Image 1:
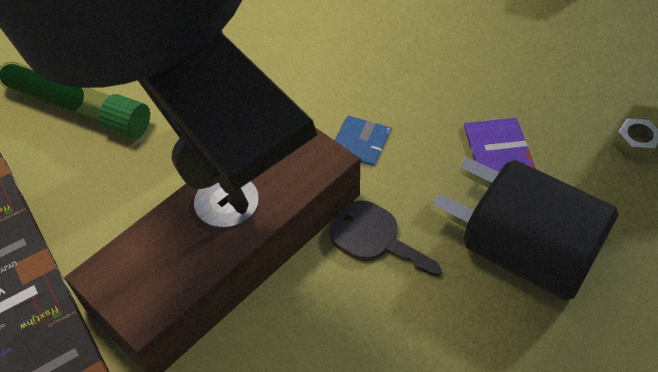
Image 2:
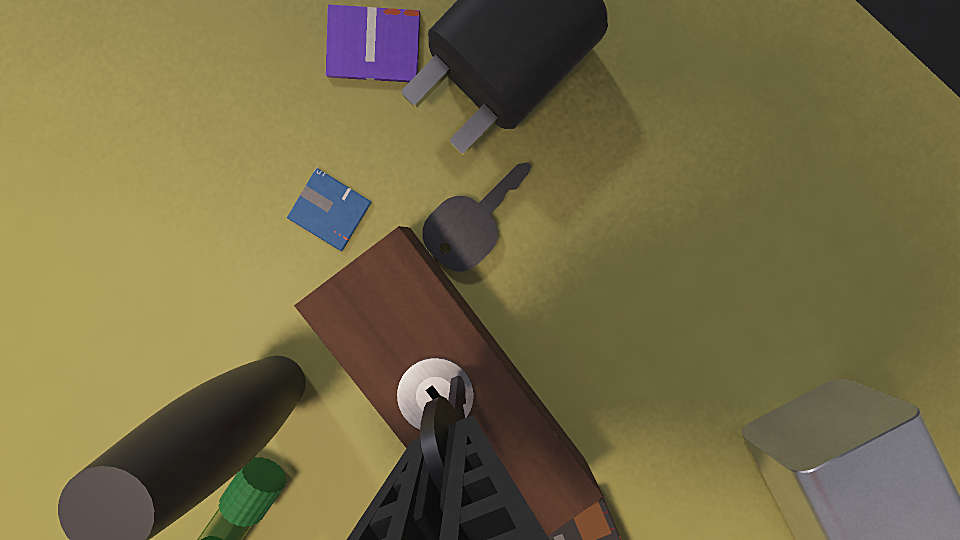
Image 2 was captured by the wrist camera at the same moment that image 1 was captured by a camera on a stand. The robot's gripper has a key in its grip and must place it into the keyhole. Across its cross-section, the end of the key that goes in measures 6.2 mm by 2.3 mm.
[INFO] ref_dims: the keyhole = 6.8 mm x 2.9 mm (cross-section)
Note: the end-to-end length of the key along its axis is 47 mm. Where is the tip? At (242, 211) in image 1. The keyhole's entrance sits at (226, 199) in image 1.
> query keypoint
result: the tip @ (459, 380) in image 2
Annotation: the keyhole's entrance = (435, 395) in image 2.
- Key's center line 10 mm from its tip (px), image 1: (234, 195)
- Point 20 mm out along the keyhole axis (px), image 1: (218, 166)
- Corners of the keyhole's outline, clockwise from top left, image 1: (216, 203), (230, 192), (235, 196), (222, 207)
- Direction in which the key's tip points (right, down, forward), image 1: [0.19, 0.57, 0.80]
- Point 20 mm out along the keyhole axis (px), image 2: (428, 423)
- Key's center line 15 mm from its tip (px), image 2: (457, 407)
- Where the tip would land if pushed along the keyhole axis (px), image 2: (459, 378)
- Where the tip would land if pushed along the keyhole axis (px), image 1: (243, 214)

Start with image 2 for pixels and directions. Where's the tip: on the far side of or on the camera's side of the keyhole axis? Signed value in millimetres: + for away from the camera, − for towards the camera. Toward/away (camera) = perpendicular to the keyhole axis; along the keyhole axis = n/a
-6.7

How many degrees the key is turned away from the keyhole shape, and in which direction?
11° clockwise

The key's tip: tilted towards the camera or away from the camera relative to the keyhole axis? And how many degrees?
10° towards

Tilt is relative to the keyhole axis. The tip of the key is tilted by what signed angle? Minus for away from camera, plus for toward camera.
+10°

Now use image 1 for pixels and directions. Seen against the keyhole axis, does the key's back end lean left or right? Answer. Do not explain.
Left
